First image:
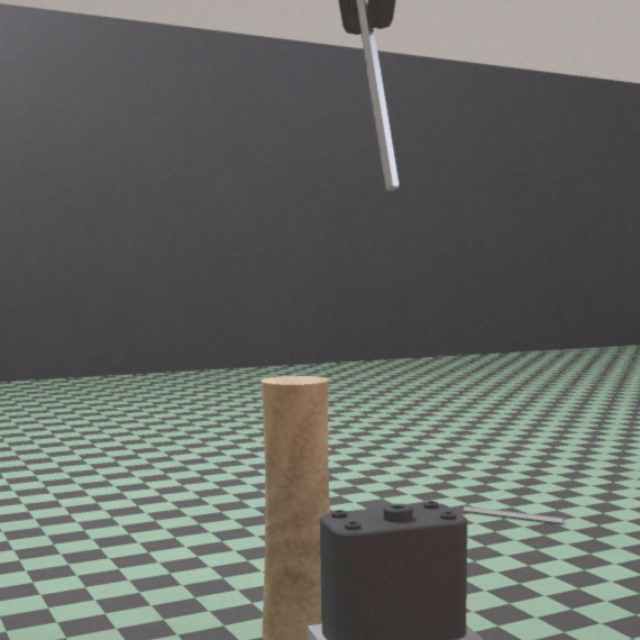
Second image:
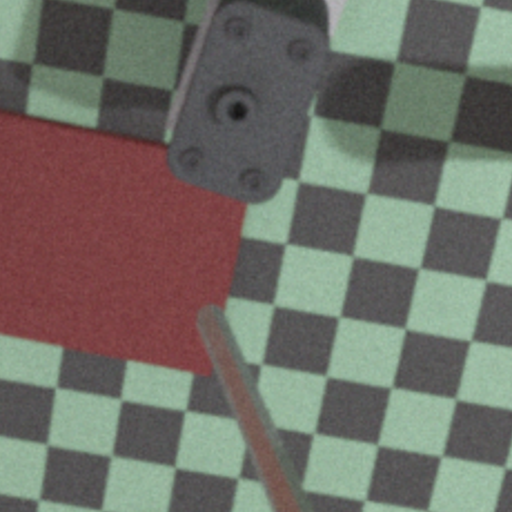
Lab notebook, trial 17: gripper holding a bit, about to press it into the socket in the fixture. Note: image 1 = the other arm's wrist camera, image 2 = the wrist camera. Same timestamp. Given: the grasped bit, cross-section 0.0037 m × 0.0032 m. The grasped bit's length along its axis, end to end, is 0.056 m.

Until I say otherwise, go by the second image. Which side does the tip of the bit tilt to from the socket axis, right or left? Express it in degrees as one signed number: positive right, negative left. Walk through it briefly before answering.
Tip at (209, 315)
30 mm back along its center line: (267, 451)
If it were straight, that would be at (183, 449)
The difference has a component of 83.1 px right
At about 9.83 px/mm, that's 83.1 / 9.83 = 8.5 mm
Its back end leans asin(8.5 / 30) = 16° that way, so its tip points left
Answer: -16
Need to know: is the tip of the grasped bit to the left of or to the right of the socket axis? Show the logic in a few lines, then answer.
Tip at (209, 315), socket at (236, 111)
Gap along the axis ≈ 86.8 mm
Pushed straight in, it lands at (248, 112)
Its miss has a component of 11.6 px right
Scale that way ≈ 5.21 px/mm
Offset = 11.6 / 5.21 = 2.2 mm
Answer: Right
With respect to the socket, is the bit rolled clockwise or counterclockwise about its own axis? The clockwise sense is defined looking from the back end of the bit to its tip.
Counterclockwise
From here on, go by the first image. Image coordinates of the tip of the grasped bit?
(392, 188)
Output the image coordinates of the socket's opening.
(398, 506)
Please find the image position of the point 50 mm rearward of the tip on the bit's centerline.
(363, 7)
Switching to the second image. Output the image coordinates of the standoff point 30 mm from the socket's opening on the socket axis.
(225, 163)
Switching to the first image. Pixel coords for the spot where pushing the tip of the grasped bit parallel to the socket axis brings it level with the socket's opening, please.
(393, 505)
